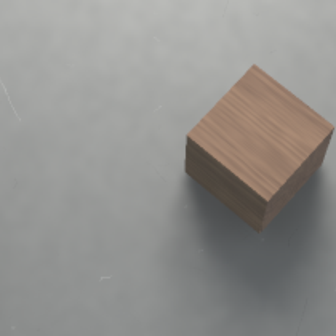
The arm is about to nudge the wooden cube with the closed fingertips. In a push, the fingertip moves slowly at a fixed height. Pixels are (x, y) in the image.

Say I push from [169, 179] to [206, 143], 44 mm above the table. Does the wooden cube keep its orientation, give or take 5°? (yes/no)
no
